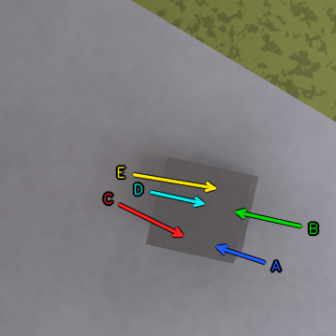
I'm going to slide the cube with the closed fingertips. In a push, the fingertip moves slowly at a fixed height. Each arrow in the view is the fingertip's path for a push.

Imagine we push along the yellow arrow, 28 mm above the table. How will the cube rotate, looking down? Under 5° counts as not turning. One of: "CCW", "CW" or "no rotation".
CW
